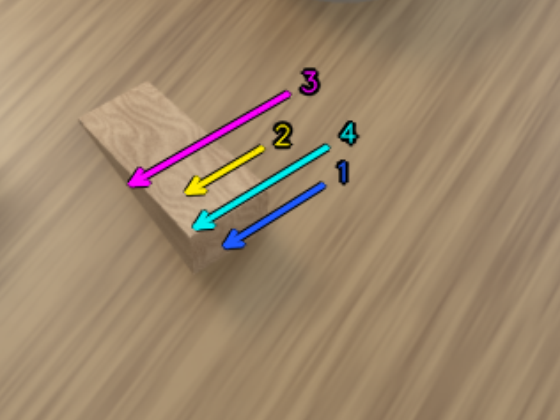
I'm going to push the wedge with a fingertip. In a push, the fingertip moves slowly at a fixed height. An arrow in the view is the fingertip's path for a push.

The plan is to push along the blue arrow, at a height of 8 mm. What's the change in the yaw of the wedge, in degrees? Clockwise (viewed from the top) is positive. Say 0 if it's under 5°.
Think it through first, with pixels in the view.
The push goes from (322, 185) to (226, 245).
In the view, it goes mostly left.
The center of mass is at (184, 180). Projected to the push's height, it's at (184, 185).
The push's line passes below the center of mass.
Pushing left, below the center of mass, turns it clockwise.
Answer: 23
